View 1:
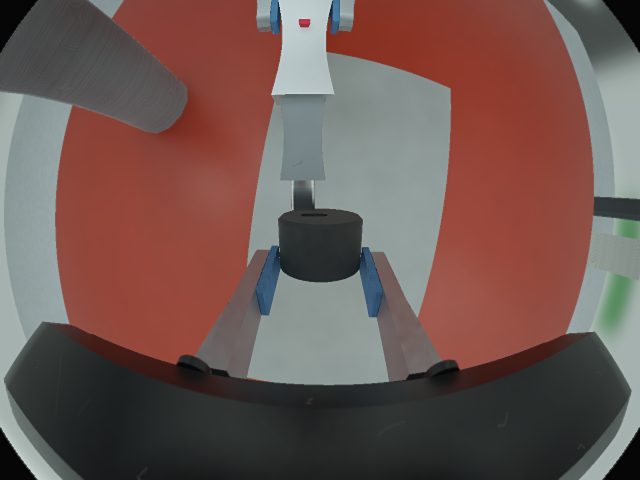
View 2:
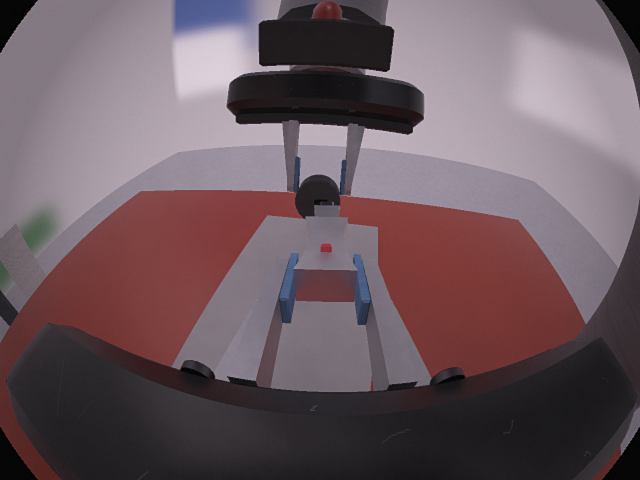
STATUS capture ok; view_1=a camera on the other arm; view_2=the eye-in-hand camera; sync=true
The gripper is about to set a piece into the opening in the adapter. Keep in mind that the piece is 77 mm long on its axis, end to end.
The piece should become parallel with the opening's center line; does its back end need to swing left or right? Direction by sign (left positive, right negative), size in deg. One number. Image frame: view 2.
0
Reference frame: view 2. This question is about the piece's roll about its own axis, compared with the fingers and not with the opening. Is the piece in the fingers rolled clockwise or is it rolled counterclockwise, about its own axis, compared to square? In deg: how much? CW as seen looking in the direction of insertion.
0°
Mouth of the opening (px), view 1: [314, 214]
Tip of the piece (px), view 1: [303, 209]
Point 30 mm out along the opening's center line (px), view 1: [314, 123]
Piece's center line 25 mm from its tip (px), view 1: [302, 133]
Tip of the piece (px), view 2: [326, 204]
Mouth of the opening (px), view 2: [321, 202]
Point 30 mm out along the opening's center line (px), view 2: [319, 222]
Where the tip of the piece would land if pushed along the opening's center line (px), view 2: [327, 203]
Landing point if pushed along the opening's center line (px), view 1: [303, 215]
